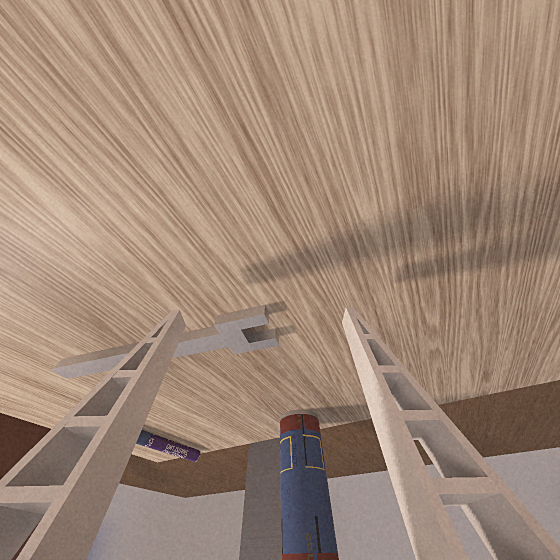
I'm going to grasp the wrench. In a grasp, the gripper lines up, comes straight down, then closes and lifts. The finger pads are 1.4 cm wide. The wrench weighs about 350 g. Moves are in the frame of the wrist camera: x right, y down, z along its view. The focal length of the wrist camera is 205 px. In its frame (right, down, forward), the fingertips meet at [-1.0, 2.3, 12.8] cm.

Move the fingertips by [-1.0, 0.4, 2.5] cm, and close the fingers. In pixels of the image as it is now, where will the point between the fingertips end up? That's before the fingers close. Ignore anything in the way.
[253, 316]

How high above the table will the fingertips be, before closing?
1.0 cm

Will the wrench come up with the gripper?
No

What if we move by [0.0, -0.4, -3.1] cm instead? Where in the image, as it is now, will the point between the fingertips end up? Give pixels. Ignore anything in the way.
[258, 318]

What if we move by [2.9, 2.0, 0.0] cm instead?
[310, 348]
